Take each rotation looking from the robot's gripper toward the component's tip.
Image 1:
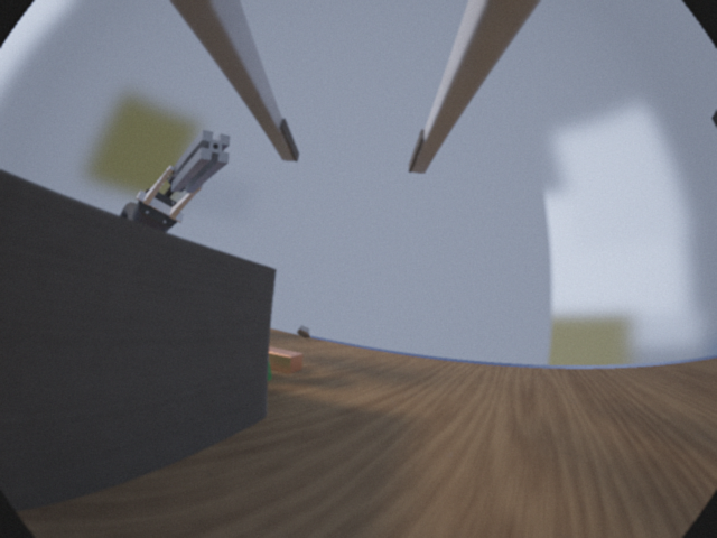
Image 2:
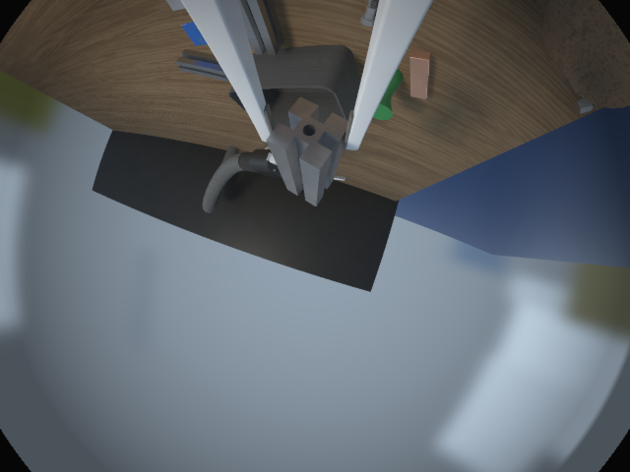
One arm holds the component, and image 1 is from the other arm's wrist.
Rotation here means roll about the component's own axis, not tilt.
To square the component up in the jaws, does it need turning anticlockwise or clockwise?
anticlockwise

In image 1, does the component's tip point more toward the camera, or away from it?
toward

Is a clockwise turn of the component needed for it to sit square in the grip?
no
